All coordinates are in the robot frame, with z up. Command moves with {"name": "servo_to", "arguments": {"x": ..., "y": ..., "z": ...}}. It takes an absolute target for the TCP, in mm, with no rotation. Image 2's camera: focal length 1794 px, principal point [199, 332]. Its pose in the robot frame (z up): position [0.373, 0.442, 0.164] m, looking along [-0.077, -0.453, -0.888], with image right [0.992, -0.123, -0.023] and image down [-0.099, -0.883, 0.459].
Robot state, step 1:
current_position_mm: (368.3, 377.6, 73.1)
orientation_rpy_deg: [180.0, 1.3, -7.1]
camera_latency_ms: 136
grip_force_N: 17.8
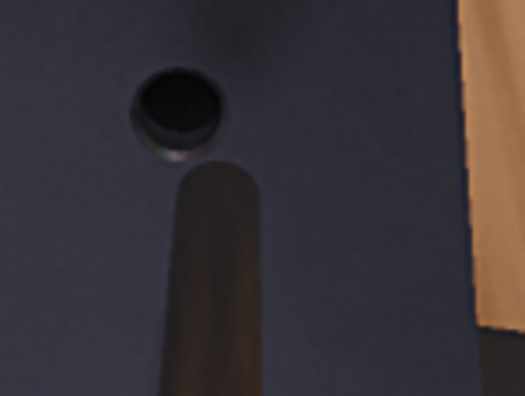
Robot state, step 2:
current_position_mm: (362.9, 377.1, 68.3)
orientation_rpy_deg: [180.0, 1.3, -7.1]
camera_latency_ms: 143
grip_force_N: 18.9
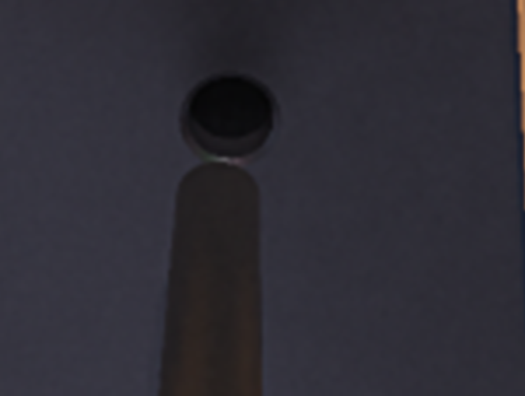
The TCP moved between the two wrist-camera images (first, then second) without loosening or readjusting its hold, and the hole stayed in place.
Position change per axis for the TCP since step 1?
(-5.4, -0.5, -4.8)
